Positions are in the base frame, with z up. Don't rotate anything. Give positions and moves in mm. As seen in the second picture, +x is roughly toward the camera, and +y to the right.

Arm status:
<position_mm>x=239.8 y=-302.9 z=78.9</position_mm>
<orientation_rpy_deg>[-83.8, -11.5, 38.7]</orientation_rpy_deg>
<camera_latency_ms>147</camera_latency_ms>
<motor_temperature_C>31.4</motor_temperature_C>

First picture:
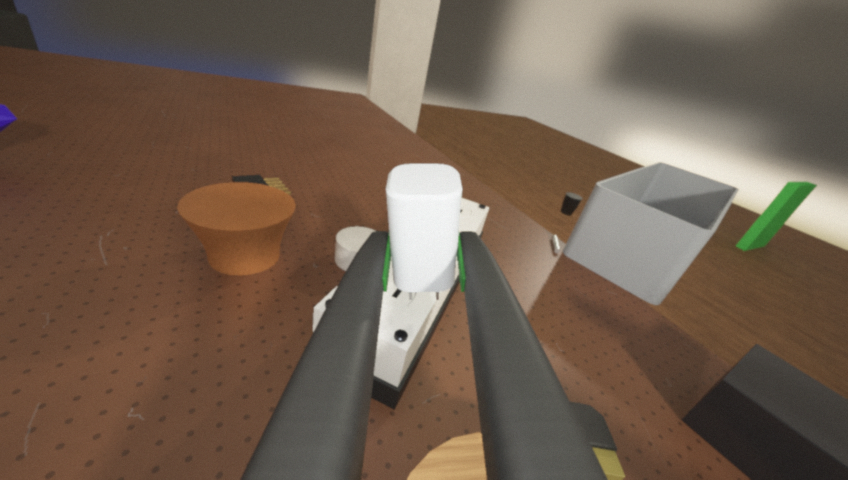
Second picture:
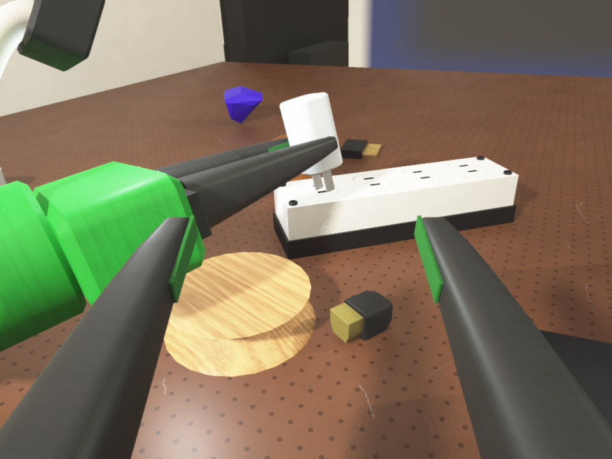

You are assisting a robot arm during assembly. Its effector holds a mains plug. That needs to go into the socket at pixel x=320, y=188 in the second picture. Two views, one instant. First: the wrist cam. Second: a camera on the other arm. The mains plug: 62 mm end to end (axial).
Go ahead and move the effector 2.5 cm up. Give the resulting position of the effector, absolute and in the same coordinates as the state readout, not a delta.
x=239.8 y=-302.9 z=103.9
